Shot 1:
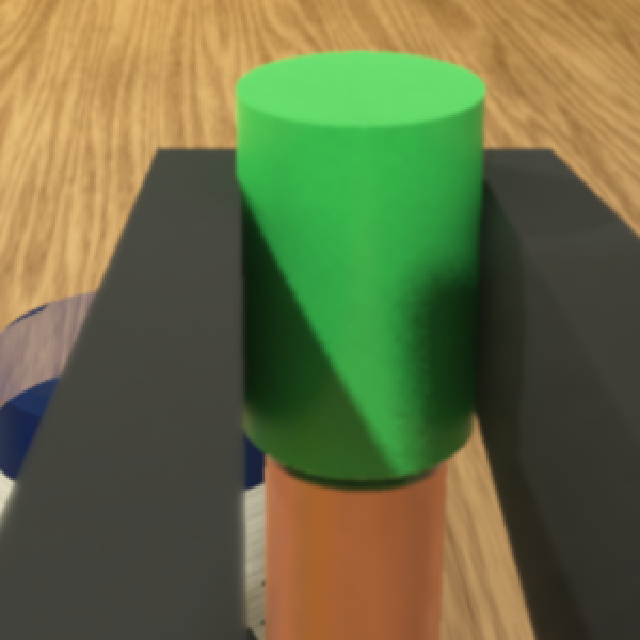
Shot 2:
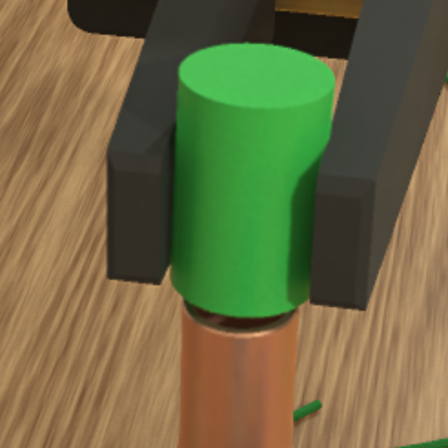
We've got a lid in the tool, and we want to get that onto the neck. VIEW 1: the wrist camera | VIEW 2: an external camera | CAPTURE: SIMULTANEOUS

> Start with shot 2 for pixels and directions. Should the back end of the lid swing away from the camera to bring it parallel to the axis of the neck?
no
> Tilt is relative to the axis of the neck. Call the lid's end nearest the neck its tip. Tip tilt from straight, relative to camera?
2.2° toward the camera.
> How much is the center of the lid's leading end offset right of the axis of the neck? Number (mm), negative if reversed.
0.2
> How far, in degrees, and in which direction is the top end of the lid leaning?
1.5° to the right
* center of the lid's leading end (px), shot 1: (357, 420)
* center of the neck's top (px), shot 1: (356, 443)
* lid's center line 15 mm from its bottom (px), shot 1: (358, 246)
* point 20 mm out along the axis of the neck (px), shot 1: (362, 208)
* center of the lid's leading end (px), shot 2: (243, 279)
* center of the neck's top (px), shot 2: (240, 301)
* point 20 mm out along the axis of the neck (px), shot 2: (245, 160)
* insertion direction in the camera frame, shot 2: [-0.03, 0.87, 0.49]
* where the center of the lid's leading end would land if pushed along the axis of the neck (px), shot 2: (242, 296)
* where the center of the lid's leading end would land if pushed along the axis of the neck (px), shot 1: (357, 449)
